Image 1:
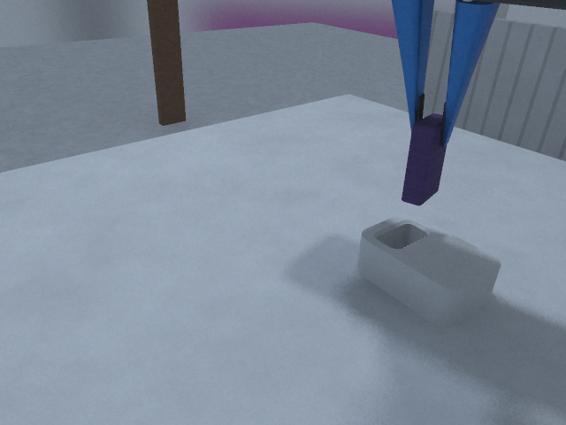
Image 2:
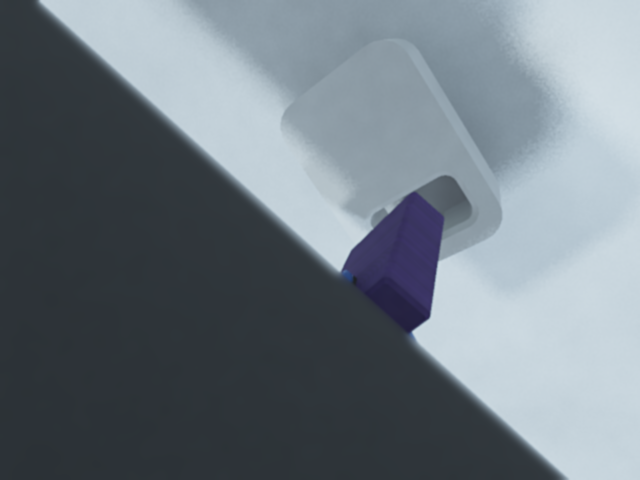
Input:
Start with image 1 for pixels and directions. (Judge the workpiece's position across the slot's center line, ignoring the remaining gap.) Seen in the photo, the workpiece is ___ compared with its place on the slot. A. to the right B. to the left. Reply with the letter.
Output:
A
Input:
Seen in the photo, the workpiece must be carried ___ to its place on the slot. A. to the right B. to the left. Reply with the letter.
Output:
B
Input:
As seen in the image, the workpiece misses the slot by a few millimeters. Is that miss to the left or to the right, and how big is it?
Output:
To the right, 5.7 mm
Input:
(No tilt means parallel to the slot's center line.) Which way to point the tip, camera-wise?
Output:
Away from the camera.
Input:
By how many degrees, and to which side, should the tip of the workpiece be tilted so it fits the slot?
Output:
2.1° to the left
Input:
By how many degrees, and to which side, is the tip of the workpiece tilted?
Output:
2.1° to the right
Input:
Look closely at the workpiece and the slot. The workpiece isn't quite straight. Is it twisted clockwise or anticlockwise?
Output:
anticlockwise
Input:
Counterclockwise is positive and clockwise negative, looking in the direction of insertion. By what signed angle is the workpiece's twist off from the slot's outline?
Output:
+14.7°
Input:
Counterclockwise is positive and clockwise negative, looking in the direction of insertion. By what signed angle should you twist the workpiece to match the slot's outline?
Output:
-14.7°
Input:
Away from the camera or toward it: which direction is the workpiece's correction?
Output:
Away from the camera.
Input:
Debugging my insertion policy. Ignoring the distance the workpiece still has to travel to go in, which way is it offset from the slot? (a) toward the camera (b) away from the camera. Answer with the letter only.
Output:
a
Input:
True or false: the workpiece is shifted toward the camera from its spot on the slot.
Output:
True
